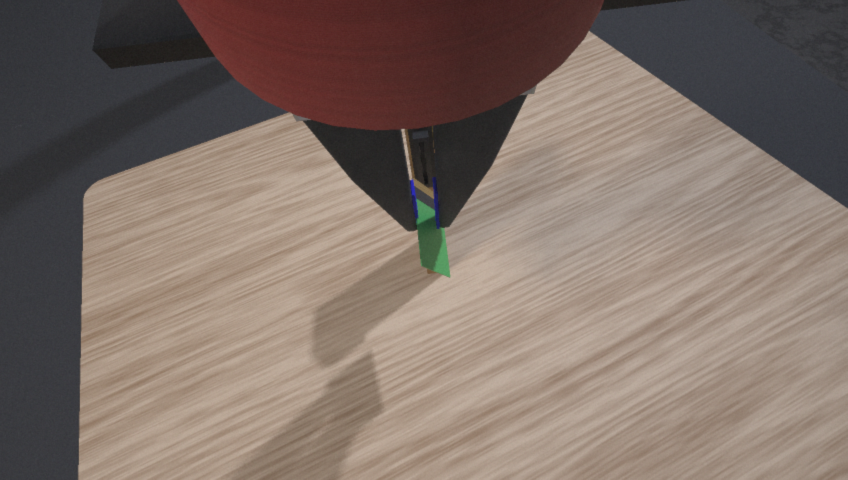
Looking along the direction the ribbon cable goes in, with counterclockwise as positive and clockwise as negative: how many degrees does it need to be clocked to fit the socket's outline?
-26.5°

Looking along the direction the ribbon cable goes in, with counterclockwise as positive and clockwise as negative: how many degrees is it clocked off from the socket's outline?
26.5°

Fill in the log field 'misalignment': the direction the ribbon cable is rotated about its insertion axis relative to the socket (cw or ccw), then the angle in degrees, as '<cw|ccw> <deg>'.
ccw 26.5

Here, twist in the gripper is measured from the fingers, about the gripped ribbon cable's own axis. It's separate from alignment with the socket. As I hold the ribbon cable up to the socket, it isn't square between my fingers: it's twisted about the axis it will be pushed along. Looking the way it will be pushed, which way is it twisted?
Counterclockwise

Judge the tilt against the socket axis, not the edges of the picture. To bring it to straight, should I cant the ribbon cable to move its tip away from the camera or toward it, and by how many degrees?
Tip away from the camera, 16.0°

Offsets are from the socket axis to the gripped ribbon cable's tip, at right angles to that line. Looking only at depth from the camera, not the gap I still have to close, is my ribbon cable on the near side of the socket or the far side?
It's on the far side.
